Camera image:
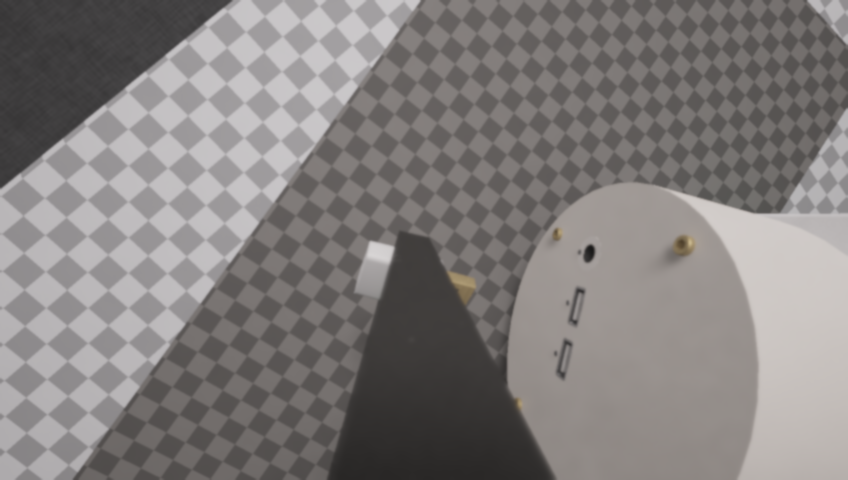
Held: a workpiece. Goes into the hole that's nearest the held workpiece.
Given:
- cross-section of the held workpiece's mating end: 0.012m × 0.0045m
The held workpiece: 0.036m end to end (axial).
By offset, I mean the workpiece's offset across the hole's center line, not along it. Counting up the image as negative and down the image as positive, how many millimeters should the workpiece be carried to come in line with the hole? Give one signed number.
-3.5 mm
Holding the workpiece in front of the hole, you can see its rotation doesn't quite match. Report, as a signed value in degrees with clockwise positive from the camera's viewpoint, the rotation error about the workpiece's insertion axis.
+35.5 degrees
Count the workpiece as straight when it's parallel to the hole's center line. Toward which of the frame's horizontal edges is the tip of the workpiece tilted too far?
Toward the bottom edge
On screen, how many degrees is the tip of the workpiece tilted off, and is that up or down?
3.2°, down
